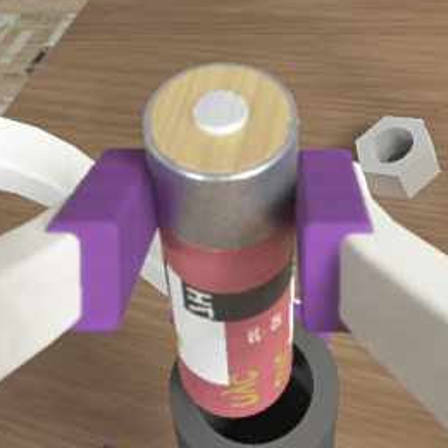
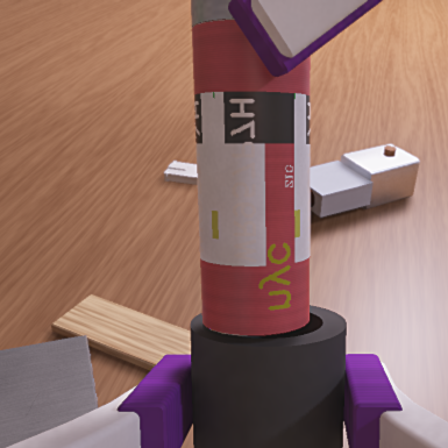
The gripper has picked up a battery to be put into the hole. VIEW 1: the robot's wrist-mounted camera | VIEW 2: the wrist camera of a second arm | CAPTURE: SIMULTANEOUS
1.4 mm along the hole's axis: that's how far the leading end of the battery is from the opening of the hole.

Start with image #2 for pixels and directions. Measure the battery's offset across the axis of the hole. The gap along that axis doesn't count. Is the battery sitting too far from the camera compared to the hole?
No
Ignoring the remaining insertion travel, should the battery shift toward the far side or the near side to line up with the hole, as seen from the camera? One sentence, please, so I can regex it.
It should shift toward the far side.
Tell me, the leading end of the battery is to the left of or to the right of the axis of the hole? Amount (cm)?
left, 0.3 cm
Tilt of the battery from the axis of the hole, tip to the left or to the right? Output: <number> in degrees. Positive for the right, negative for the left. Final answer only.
1
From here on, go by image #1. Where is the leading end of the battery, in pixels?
(235, 362)
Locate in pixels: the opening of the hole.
(254, 384)
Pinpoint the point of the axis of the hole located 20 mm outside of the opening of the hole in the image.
(251, 332)
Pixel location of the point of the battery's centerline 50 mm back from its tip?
(226, 204)
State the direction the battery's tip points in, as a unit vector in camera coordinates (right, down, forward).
[-0.01, 0.73, 0.69]
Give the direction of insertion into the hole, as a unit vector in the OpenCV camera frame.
[0.00, 0.72, 0.70]
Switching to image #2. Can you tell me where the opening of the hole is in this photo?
(269, 321)
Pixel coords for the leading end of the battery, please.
(256, 320)
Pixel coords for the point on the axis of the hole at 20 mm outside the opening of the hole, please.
(269, 224)
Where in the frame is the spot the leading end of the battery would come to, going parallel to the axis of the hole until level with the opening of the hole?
(256, 327)
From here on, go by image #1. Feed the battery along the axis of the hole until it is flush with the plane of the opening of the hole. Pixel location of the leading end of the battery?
(236, 366)
